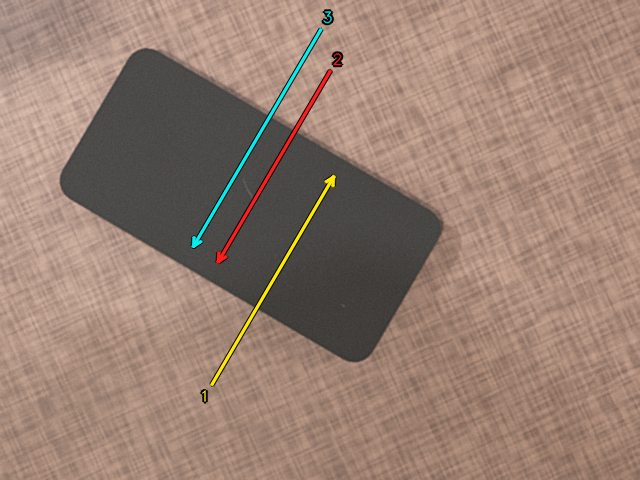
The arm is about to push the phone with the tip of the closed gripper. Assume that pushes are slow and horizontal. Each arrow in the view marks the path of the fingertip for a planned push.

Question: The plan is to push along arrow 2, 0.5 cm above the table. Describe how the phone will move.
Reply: It slides along with almost no turn.
